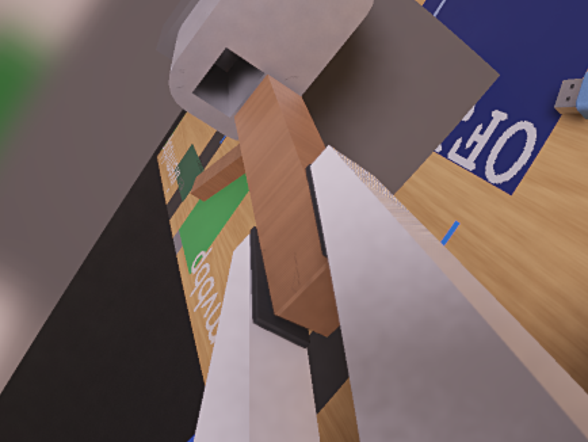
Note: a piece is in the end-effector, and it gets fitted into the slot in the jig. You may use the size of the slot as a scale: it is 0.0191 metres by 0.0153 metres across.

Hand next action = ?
Swing the piece's rear end 3.2 degrees to the left, pivoting on its leading end. Shift the piece 11.7 mm to the left and 9.0 mm nearer to the camera. Then slide it straight in.

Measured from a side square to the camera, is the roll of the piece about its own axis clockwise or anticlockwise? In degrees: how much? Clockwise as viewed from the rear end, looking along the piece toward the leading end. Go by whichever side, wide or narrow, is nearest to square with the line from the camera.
36.0 degrees anticlockwise
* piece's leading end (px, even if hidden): (267, 106)
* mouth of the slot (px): (228, 83)
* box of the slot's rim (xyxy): [191, 47, 264, 117]
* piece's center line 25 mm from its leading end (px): (279, 142)
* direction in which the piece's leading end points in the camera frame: [-0.10, -0.42, 0.90]
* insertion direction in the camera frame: [-0.04, -0.41, 0.91]
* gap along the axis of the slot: 2.1 mm
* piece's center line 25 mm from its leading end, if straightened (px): (274, 141)
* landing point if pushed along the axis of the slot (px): (267, 103)
